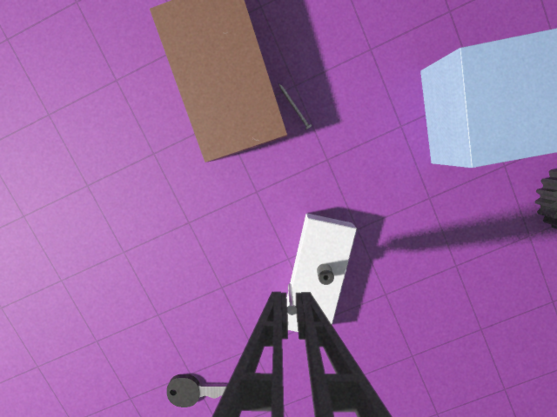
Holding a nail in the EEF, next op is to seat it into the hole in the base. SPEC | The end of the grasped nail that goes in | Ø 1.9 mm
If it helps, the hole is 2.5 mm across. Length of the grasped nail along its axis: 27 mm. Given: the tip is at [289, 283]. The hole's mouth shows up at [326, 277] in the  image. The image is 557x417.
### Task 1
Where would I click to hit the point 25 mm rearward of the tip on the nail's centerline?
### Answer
[291, 308]
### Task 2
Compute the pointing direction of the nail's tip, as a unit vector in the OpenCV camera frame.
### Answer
[0.00, -0.19, 0.98]
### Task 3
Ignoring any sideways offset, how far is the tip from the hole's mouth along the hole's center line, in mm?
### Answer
6.3 mm
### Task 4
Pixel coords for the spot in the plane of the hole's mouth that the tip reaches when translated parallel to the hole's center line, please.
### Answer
[289, 278]
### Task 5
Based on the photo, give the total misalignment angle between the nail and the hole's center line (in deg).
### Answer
2 deg
